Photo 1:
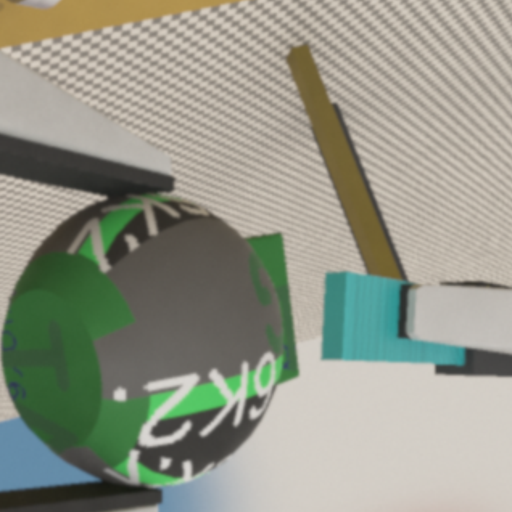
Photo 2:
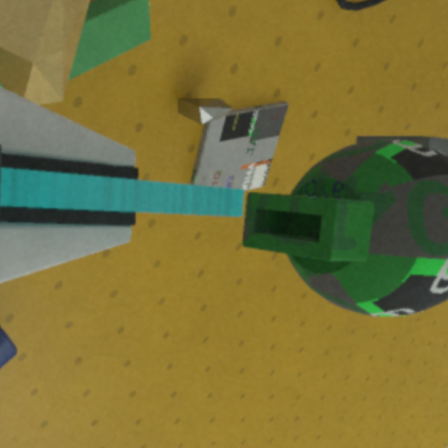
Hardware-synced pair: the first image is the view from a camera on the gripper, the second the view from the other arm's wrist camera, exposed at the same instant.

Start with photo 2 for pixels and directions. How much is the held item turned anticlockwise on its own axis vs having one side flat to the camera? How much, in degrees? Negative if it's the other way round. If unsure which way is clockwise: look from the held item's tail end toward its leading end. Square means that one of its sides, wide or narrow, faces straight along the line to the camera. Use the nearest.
4
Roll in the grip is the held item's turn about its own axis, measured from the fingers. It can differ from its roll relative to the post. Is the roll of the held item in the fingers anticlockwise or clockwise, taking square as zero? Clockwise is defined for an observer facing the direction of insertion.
anticlockwise
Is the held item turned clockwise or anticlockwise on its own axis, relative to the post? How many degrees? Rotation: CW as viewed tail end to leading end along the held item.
anticlockwise, 3°
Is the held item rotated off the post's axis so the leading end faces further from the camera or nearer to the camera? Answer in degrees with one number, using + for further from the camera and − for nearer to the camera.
13
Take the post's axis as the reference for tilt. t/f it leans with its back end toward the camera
true
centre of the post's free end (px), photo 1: (333,316)
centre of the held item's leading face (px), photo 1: (262,307)
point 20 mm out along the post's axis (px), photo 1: (280,310)
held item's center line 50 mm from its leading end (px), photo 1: (70,364)
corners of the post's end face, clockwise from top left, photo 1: (325,272), (346,271), (342,360), (320,359)
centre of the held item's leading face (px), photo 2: (286,224)
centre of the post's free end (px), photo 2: (201,201)
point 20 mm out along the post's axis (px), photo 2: (257,205)
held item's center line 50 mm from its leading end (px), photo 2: (425,230)
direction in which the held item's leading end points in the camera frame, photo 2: [-0.85, 0.01, -0.52]
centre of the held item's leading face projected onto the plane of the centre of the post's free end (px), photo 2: (200,221)
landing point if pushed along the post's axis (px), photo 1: (349,316)
